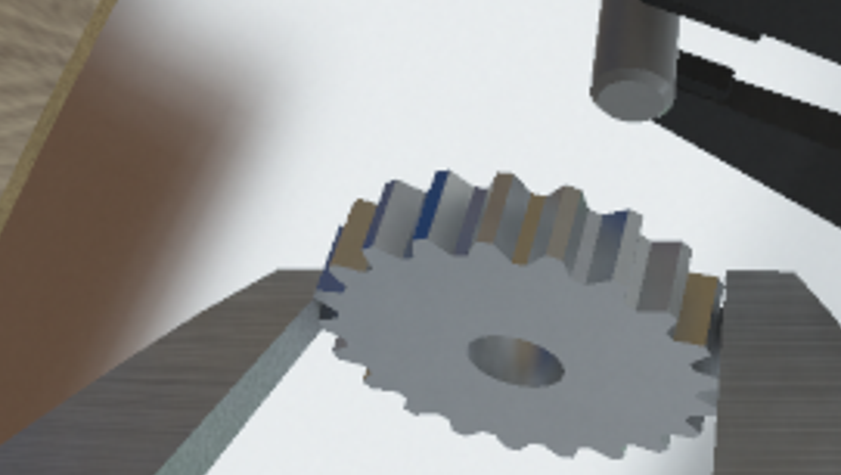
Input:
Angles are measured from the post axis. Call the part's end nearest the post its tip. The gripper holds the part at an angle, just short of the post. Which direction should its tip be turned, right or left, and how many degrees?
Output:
Left, 7 degrees
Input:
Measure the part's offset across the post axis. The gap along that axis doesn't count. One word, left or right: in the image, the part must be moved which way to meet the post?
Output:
right
